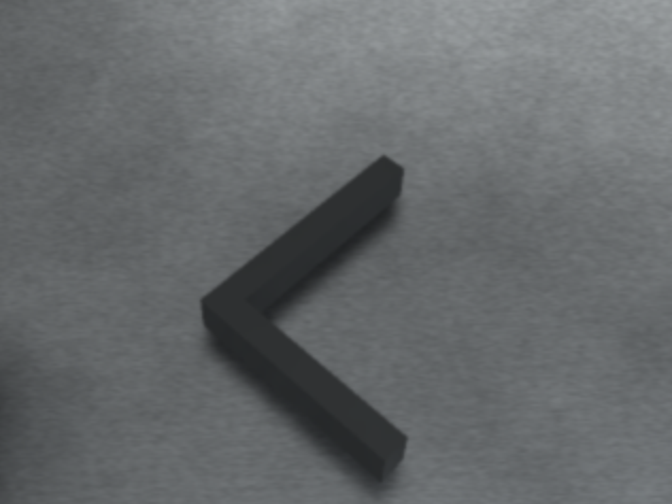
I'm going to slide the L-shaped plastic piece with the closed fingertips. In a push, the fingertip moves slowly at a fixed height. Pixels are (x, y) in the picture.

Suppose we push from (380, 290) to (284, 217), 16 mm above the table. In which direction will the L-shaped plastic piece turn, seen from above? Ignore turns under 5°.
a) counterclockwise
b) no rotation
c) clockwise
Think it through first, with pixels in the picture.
In the picture, it goes mostly left.
The center of mass is at (308, 300). Projected to the push's height, it's at (309, 293).
The push's line passes above the center of mass.
Pushing left, above the center of mass, turns it counterclockwise.
Answer: a
